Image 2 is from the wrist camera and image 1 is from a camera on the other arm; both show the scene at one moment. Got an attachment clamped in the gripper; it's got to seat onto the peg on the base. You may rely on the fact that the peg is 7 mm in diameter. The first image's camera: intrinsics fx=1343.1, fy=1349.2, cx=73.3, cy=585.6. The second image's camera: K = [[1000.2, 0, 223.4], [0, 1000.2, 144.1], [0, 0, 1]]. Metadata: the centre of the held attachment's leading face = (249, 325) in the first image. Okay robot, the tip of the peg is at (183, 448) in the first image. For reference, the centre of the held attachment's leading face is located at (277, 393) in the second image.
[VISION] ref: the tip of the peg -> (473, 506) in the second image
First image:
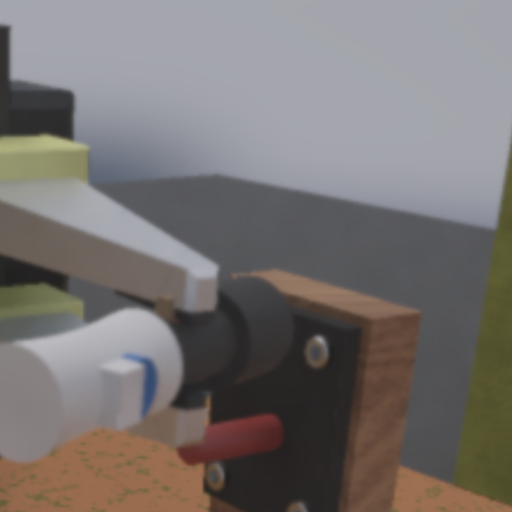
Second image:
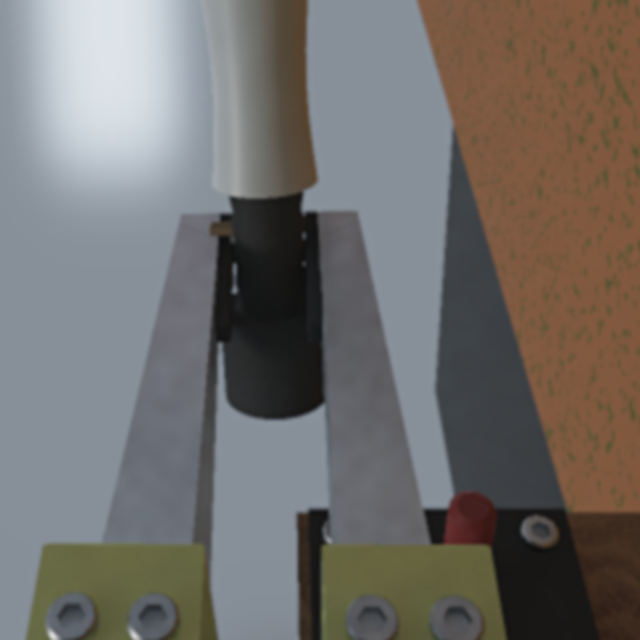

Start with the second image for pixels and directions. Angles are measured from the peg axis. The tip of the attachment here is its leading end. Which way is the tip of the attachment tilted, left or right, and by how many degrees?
Right, 3.3 degrees
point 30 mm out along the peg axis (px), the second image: (491, 367)
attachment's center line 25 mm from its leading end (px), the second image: (269, 249)
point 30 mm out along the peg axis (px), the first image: (53, 474)
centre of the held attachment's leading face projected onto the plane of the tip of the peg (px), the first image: (263, 323)
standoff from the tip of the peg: 3.2 mm
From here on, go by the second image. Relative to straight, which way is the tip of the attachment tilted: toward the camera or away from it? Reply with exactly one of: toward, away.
toward
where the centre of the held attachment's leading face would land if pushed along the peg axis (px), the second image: (278, 406)
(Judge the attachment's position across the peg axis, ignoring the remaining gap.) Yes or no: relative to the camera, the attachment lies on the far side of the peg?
Yes
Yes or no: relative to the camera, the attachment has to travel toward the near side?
Yes
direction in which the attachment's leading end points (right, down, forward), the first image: [0.57, -0.30, 0.76]
